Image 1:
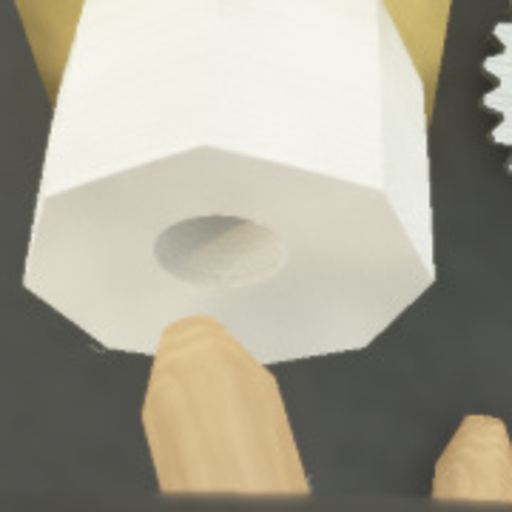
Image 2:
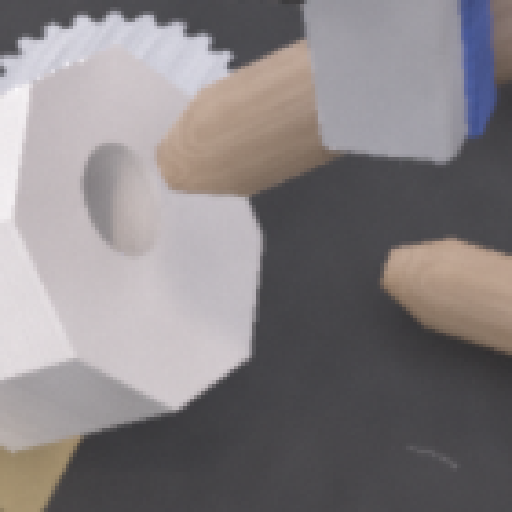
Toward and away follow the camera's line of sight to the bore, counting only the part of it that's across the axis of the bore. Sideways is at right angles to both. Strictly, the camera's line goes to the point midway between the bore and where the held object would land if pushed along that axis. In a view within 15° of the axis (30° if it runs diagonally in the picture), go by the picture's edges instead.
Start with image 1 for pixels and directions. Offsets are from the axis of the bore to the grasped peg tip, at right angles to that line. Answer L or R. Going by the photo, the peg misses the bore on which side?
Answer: L
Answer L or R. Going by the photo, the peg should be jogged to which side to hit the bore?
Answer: R
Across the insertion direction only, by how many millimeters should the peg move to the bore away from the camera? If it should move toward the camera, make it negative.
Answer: +3.3 mm
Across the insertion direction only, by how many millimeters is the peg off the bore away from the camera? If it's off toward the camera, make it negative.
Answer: -3.3 mm
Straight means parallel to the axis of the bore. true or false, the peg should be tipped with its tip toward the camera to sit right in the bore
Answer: false
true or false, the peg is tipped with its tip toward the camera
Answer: true
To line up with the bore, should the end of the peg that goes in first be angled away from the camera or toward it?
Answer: away
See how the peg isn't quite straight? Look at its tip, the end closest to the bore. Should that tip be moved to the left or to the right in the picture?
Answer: Right
